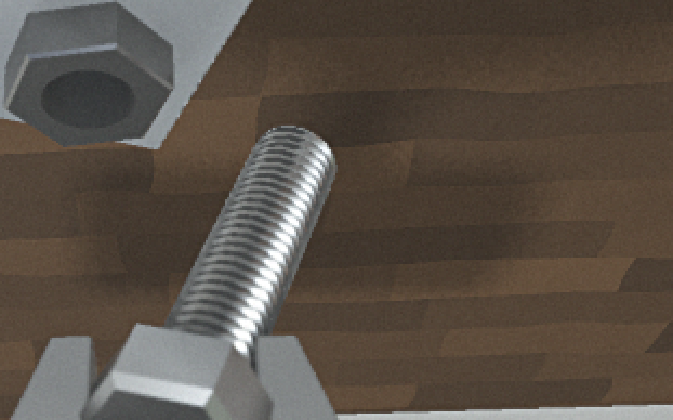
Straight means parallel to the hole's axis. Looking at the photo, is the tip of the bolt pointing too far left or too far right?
It's pointing too far right.

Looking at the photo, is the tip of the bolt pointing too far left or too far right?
It's pointing too far right.

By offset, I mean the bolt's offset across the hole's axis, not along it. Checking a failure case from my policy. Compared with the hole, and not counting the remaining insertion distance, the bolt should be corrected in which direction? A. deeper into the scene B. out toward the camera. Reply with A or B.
A

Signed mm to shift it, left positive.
23.9 mm

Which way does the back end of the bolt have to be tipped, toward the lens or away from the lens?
Away from the lens

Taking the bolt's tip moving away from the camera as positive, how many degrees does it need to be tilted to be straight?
-22°
